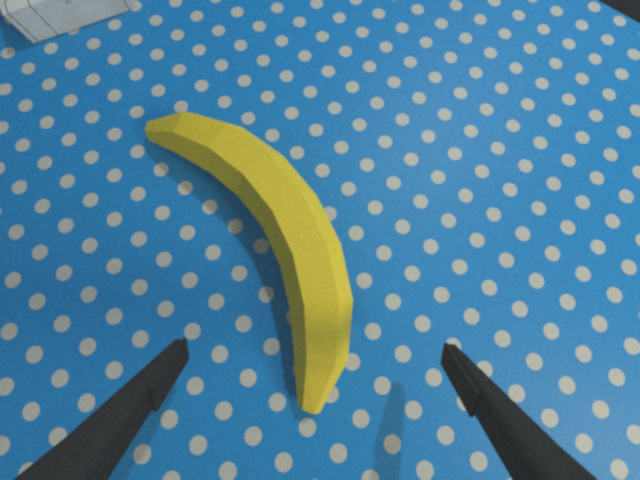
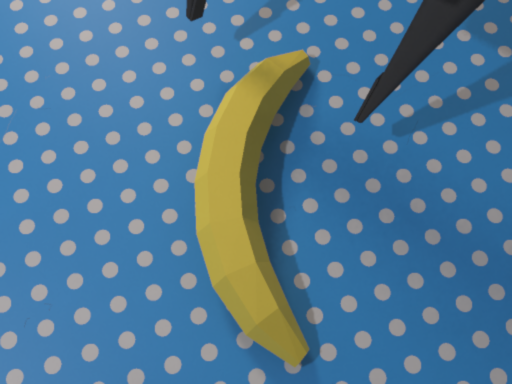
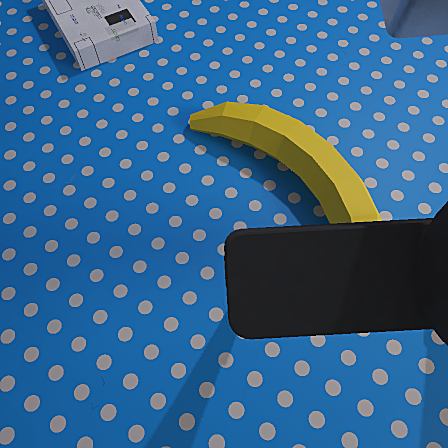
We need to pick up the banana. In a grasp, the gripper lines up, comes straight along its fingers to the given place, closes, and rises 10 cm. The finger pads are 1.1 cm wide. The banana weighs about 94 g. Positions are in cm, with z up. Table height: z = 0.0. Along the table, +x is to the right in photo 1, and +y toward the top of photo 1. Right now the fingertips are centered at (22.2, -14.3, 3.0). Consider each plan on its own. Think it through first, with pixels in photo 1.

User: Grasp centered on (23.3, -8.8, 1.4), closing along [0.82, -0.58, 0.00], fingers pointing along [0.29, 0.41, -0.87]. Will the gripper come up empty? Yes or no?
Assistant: Open fingertips: (254, 176) and (425, 293)
Their height above the table: 1.4 cm
Way in: a finger hits the banana at (240, 172).
Answer: Yes

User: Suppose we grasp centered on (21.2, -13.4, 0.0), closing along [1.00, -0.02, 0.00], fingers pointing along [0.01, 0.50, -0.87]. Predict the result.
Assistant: Open fingertips: (194, 323) and (397, 326)
Their height above the table: 0.0 cm
Way in: a finger hits the table at (400, 338).
Answer: A finger hits the table on the way in.

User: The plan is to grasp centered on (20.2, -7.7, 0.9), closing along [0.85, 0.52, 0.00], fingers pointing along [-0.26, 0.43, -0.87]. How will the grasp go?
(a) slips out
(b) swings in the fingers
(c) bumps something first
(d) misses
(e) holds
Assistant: Open fingertips: (187, 266) and (360, 166)
Their height above the table: 0.9 cm
Way in: clear.
The fingers overlap it by 2.5 cm from their tips.
Width at the pads: 3.2 cm
Once gripped, the pads press on it head-on.
Weight: about 94 g
Center of mass: (272, 221)
The pads can hold that.
Answer: e
